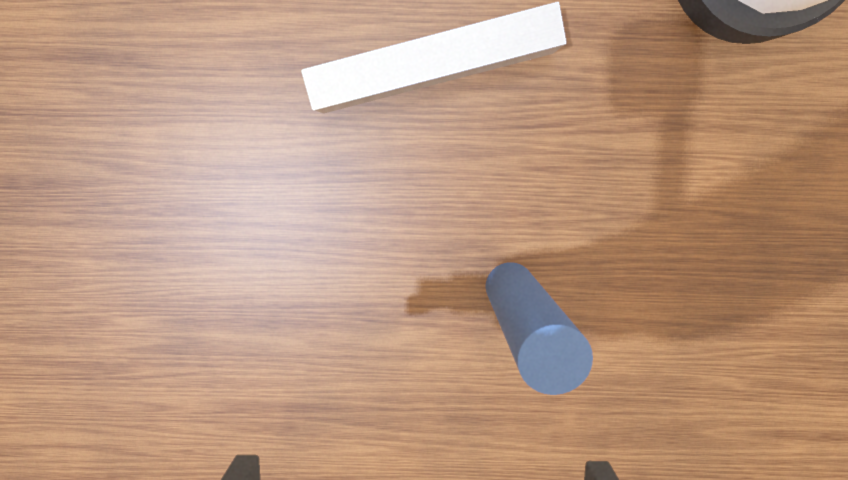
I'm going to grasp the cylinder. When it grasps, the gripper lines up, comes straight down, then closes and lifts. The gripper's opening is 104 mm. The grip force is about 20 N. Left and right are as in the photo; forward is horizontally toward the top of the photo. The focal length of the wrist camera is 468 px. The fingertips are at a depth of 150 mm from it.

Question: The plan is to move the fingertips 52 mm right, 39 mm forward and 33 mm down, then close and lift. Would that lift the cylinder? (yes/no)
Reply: no
